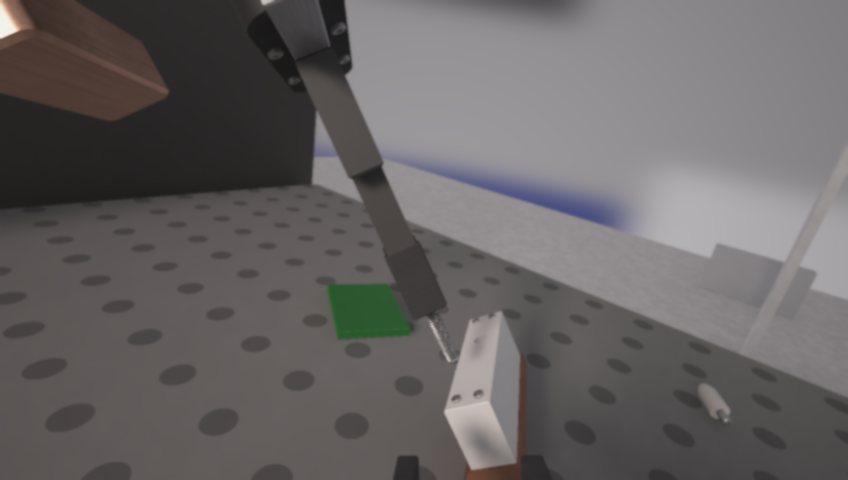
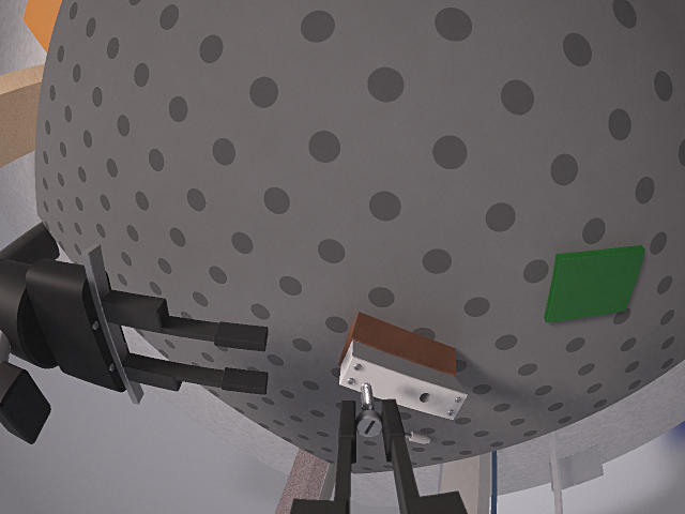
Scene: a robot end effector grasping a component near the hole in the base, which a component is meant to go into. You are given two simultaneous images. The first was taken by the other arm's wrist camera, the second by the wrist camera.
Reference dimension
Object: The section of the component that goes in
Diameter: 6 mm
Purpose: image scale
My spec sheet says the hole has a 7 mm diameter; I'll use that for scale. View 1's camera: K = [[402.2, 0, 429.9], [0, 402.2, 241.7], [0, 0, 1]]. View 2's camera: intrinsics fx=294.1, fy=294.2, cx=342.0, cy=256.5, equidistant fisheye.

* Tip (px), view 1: (452, 358)
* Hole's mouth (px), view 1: (480, 339)
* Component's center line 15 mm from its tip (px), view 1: (439, 328)
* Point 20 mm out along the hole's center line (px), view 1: (465, 306)
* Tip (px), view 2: (366, 387)
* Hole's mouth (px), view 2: (425, 397)
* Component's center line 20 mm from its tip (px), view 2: (367, 406)
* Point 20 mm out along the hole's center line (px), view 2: (432, 414)
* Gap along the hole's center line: 0.016 m
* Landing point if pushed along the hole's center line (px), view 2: (365, 375)
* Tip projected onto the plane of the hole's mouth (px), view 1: (466, 389)

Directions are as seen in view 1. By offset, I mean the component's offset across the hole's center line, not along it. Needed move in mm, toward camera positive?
-38 mm

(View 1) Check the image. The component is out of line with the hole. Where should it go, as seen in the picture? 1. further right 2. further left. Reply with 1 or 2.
1

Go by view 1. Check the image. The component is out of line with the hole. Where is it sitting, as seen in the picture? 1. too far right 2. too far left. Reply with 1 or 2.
2

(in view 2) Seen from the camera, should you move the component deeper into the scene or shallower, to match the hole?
Deeper

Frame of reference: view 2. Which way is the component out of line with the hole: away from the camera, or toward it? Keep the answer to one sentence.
It is out of line toward the camera.
